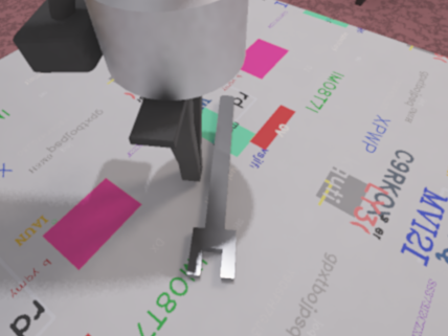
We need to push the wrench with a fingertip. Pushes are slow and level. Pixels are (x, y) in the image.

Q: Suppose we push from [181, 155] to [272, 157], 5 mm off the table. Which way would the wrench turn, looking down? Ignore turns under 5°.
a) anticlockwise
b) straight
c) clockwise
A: c
